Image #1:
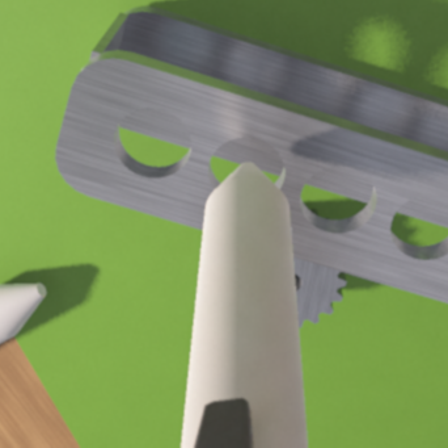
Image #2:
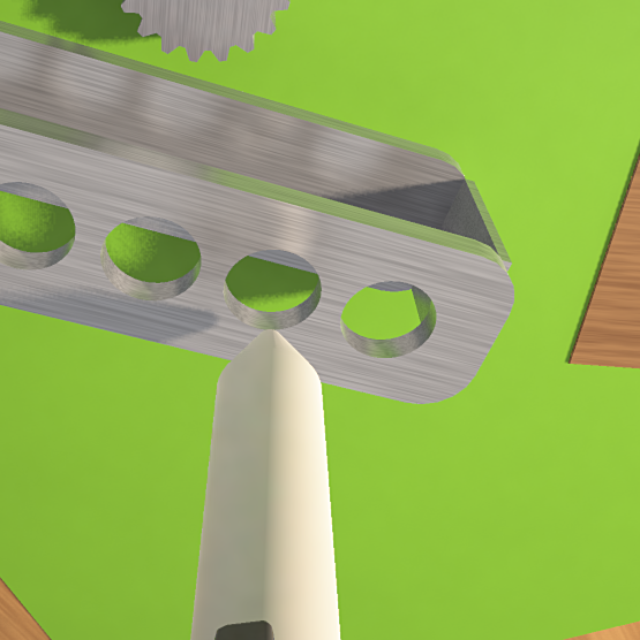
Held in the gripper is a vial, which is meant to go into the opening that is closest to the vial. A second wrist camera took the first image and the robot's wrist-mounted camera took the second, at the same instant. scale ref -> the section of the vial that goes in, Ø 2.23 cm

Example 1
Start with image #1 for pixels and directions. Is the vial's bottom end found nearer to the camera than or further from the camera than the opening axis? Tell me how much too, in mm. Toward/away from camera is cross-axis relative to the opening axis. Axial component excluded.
nearer, 6.4 mm
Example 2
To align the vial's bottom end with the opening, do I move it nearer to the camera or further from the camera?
further
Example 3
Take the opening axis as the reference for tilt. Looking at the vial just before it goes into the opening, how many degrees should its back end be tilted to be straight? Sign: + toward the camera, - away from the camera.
+5°
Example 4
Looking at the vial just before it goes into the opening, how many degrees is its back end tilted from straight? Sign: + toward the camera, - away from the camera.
-5°
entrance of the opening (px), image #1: [246, 172]
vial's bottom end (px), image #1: [248, 170]
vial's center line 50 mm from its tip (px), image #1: [246, 294]
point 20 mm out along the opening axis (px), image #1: [244, 207]
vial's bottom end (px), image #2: [269, 339]
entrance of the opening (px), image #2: [272, 290]
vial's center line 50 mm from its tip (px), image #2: [267, 492]
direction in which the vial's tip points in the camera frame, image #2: [0.01, -0.41, 0.91]
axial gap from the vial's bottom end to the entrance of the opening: 10.4 mm
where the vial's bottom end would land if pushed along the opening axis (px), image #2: [269, 312]
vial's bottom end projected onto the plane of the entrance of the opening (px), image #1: [249, 153]
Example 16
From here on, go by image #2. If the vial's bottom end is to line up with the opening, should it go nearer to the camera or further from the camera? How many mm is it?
nearer, 6.4 mm
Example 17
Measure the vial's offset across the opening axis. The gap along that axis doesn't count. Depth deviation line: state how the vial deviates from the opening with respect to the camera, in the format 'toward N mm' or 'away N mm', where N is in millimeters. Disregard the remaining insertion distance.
away 6.4 mm
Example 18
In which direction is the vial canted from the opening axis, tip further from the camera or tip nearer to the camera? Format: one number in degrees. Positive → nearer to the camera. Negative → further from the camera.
-5
